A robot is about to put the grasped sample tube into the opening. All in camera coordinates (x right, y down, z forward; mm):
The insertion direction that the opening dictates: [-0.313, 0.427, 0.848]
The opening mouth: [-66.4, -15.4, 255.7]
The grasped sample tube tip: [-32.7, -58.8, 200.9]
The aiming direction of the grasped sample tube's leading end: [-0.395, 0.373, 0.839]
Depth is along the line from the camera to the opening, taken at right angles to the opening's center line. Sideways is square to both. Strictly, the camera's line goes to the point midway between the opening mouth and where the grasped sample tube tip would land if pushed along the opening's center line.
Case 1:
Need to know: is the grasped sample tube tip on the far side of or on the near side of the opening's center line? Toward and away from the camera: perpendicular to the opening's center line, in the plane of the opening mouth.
far side

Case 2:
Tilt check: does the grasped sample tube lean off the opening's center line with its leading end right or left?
left

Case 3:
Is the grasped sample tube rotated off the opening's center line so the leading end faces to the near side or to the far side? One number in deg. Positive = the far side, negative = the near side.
2.1

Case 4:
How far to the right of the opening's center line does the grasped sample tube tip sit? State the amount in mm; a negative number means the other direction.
9
